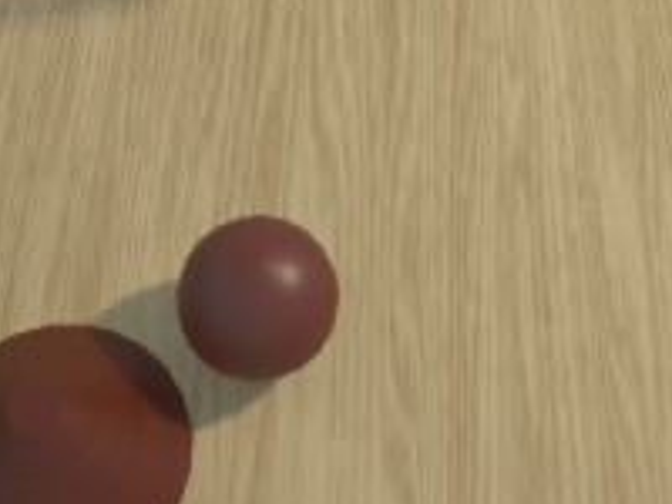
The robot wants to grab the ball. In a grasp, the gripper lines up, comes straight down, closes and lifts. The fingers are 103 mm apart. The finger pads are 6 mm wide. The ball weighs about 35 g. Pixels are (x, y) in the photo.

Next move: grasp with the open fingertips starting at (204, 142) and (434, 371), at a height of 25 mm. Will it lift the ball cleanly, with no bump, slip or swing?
No
